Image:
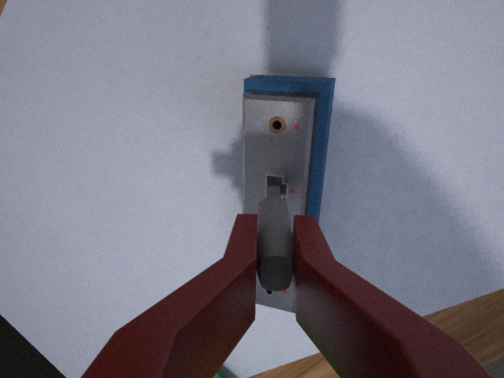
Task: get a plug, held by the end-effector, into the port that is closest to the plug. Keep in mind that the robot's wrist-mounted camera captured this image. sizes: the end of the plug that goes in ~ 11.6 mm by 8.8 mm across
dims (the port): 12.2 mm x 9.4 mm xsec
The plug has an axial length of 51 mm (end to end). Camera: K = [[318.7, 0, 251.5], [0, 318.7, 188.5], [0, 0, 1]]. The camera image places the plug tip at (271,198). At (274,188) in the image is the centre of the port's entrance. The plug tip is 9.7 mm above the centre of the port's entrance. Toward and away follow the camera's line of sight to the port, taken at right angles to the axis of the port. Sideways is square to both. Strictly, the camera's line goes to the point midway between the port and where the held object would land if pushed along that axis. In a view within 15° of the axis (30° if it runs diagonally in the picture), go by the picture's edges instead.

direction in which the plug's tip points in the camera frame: [0.03, -0.41, 0.91]
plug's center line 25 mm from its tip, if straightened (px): (254,226)
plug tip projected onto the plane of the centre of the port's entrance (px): (276,189)
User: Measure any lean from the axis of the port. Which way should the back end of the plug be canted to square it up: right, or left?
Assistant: It should be canted left.
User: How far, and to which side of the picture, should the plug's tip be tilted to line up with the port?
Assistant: 14° to the right
